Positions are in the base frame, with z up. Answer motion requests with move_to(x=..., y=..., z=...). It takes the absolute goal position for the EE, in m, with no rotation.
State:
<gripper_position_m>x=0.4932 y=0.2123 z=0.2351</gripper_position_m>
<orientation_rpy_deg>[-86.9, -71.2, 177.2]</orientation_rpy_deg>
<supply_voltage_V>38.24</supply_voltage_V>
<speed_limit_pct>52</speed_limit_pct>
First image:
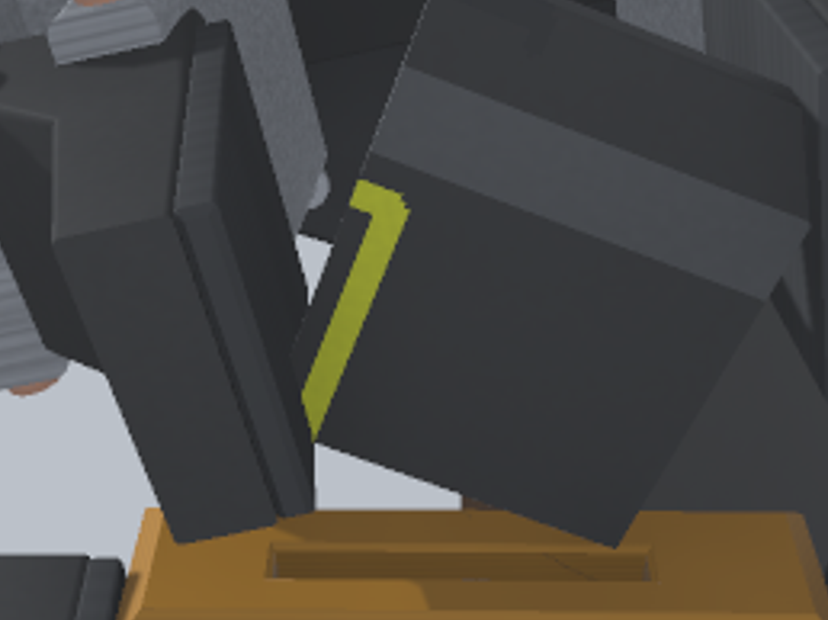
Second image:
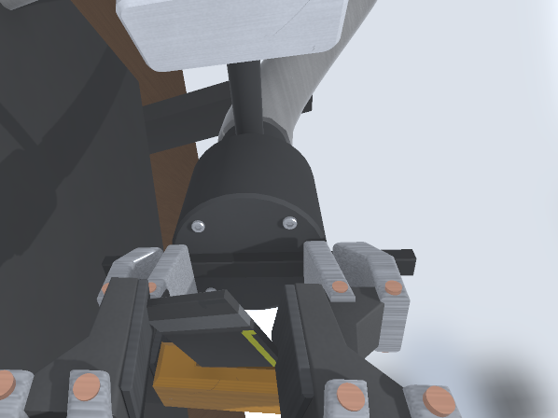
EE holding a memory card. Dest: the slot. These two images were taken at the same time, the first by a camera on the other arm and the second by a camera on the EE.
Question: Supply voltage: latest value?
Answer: 38.24 V

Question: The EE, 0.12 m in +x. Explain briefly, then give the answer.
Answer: Now at x=0.4932 y=0.2123 z=0.2351
Move by x=0.1200 y=0.0000 z=0.0000
x: 0.4932 + 0.1200 = 0.6132
y: 0.2123 + 0.0000 = 0.2123
z: 0.2351 + 0.0000 = 0.2351
Answer: move_to(x=0.6132, y=0.2123, z=0.2351)
